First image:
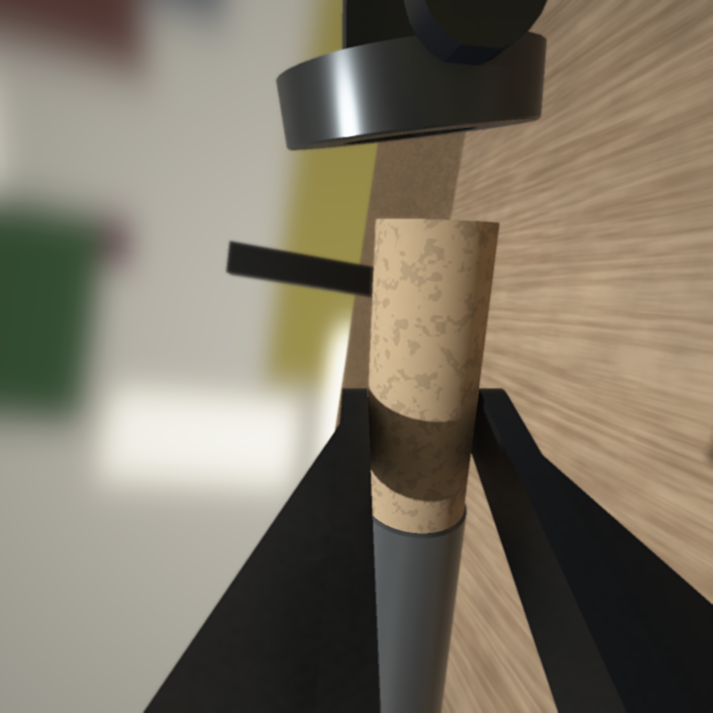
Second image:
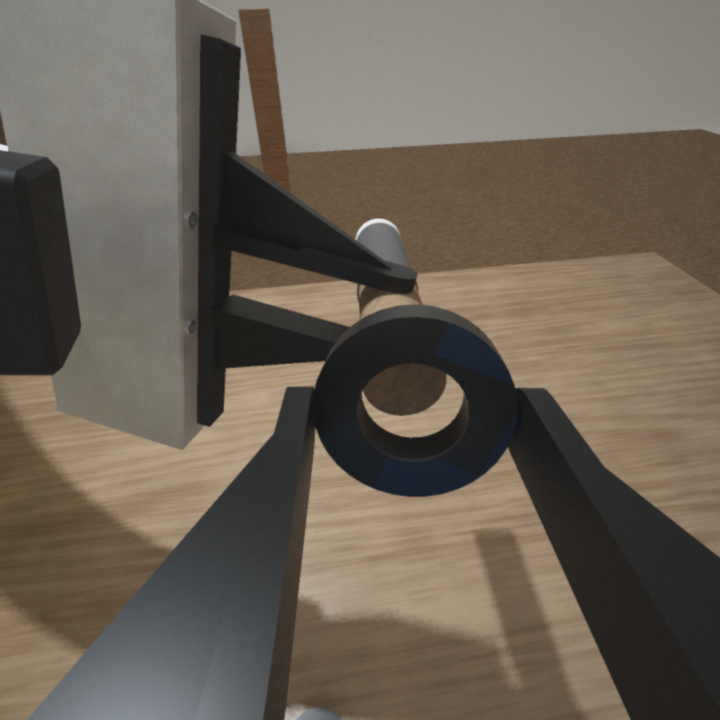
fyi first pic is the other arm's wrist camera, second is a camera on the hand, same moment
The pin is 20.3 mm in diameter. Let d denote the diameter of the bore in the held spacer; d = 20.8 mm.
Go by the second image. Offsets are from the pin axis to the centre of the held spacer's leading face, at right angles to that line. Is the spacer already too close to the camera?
Yes
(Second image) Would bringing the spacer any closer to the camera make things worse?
Yes
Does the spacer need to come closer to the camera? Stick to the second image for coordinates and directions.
No.
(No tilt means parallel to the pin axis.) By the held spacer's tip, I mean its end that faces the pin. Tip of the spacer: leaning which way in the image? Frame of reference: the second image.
Right
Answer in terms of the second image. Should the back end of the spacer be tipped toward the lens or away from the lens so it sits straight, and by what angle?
Away from the lens, 11°
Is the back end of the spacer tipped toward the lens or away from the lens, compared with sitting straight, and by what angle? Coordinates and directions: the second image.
Toward the lens, 11°
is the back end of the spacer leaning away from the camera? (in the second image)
no
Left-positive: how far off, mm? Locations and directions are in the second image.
-1.2 mm
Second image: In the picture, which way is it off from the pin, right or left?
right
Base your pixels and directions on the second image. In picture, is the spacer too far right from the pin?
Yes
